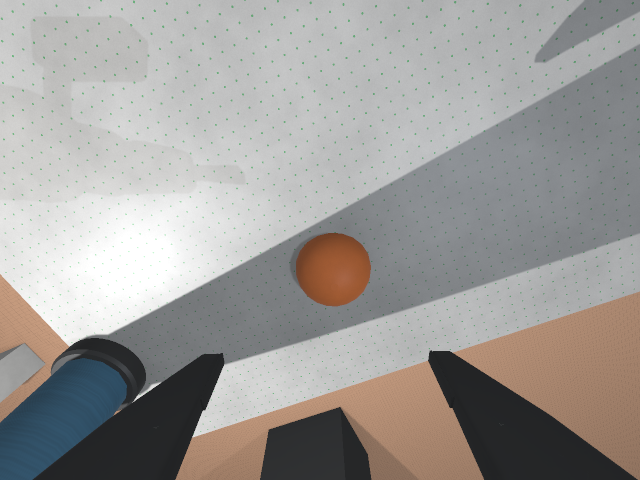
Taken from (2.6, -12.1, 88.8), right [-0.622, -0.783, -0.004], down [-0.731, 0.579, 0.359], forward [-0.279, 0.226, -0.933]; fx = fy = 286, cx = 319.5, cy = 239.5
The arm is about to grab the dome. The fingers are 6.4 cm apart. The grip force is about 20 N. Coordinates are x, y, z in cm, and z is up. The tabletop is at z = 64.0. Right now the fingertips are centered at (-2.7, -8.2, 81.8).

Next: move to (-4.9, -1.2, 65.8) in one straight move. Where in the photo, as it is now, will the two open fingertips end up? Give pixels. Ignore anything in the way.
(242, 279) and (312, 278)

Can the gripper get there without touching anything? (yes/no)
no

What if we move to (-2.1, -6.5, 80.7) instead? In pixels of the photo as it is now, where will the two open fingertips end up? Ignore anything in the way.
(188, 347) and (368, 345)

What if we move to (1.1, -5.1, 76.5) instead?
(156, 256) and (291, 254)

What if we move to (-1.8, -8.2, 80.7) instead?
(216, 316) and (405, 313)

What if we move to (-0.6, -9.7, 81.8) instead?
(208, 284) and (436, 281)

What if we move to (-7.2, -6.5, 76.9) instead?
(291, 356) and (411, 355)

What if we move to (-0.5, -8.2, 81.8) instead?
(169, 311) and (389, 307)

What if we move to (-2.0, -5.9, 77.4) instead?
(208, 303) and (345, 301)

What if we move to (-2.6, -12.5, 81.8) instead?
(330, 278) and (562, 275)
